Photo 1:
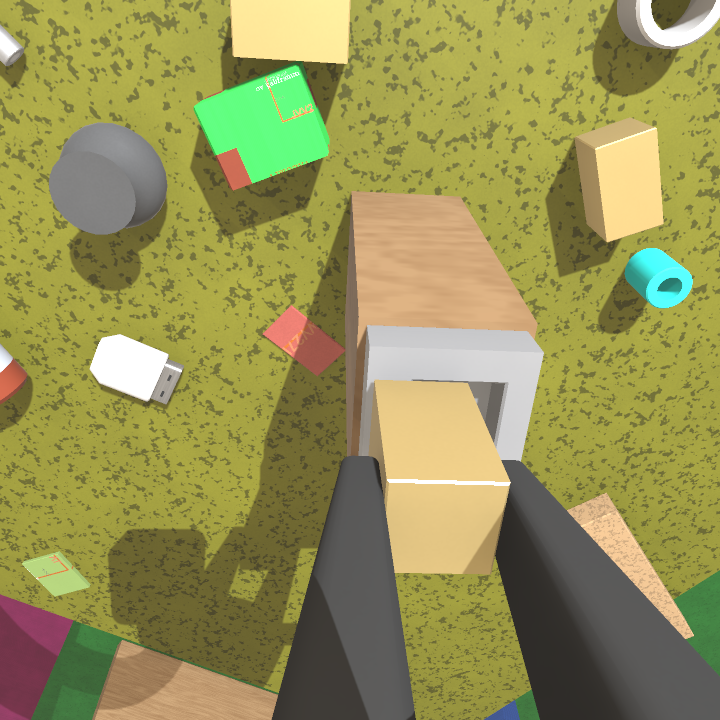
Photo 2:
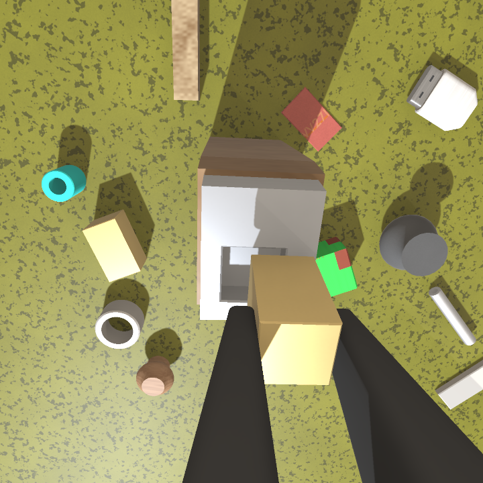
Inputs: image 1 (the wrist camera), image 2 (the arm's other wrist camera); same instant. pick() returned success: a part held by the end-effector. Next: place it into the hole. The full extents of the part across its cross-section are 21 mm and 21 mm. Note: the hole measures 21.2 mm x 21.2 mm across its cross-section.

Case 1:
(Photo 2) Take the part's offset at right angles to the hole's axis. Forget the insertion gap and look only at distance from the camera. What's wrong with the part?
Too far from the camera.
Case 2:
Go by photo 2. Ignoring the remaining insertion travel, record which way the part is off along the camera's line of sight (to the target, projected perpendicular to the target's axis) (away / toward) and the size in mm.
Away, 3.3 mm
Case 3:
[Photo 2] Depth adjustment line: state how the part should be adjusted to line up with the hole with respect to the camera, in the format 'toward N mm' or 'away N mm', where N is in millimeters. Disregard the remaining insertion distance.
toward 3.3 mm
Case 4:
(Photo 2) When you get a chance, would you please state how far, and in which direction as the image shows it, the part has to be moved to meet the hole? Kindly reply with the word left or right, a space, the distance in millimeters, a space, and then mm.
left 8.7 mm
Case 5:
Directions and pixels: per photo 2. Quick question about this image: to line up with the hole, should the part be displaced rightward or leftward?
It should be displaced leftward.
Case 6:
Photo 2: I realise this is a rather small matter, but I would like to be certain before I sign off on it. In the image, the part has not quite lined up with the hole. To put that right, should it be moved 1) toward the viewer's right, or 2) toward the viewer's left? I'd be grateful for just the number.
2
